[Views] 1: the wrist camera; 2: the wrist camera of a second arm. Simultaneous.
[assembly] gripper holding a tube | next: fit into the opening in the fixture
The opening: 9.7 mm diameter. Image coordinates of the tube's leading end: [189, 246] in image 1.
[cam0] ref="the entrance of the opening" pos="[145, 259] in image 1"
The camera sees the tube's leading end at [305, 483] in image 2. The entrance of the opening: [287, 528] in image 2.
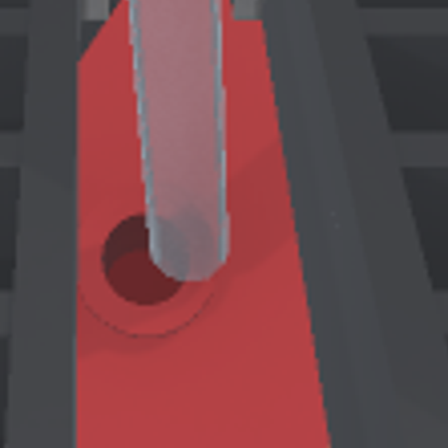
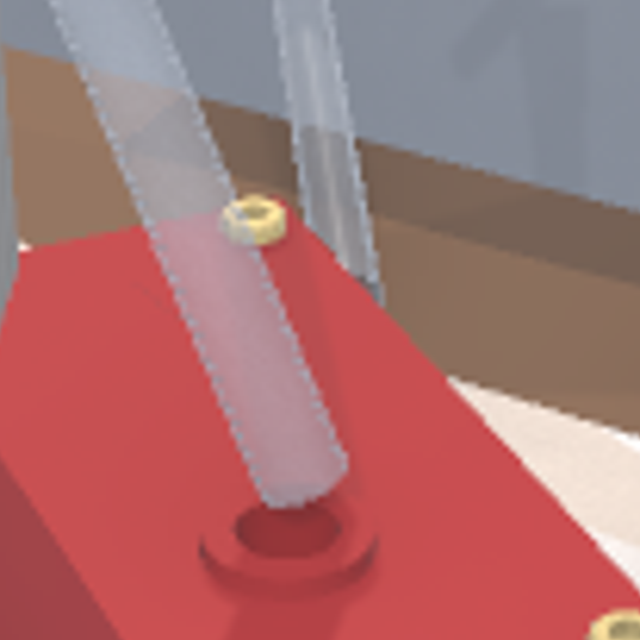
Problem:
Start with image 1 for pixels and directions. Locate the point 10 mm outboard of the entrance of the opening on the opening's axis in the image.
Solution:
[147, 246]
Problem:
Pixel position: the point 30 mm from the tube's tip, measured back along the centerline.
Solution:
[178, 76]
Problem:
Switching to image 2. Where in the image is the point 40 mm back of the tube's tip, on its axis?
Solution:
[139, 88]
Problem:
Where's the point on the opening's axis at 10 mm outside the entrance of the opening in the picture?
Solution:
[288, 434]
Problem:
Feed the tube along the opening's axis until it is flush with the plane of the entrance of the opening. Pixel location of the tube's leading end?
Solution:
[305, 500]
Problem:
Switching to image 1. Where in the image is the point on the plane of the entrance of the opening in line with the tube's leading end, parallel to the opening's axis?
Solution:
[188, 248]
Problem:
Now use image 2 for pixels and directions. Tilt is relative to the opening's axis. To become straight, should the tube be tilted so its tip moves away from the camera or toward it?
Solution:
It should be tilted so its tip moves away from the camera.
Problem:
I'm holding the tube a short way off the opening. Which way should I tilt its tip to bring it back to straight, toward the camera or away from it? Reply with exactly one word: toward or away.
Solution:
away
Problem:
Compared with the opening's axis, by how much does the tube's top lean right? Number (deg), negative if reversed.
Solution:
-21.9
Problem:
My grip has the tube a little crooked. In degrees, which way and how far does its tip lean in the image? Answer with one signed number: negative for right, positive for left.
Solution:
-21.9°
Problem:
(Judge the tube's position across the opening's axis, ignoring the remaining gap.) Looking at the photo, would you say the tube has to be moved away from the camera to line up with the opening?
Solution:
No
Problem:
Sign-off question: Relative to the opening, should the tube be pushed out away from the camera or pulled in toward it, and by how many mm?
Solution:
In toward the camera, 4.5 mm
